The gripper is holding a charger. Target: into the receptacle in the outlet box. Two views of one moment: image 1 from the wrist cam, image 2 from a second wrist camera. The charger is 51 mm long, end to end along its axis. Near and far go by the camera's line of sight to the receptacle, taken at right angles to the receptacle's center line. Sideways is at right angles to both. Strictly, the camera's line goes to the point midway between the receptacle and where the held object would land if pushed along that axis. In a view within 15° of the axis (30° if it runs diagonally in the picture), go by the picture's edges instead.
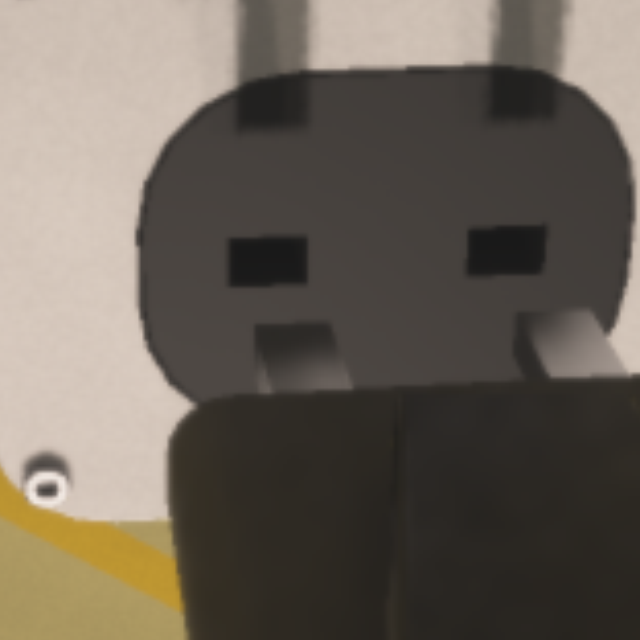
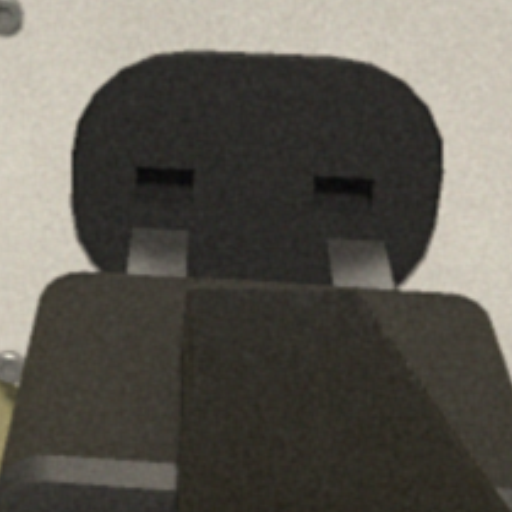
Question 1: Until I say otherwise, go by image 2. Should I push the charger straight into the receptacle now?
Yes. It's lined up and straight, so slide it straight in.
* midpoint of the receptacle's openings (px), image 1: [387, 256]
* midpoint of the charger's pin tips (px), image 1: [420, 334]
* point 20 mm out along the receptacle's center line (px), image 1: [434, 366]
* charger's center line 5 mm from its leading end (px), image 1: [433, 364]
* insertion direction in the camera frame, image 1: [-0.10, -0.43, 0.90]
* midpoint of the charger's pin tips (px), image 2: [255, 247]
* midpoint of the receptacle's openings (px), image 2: [252, 190]
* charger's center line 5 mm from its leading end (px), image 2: [256, 269]
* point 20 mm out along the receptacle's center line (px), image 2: [256, 270]
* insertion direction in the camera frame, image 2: [0.11, -0.43, 0.90]
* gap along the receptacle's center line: 14.7 mm
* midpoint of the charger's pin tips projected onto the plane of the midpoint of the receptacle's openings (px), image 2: [253, 190]
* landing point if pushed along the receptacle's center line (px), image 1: [387, 256]
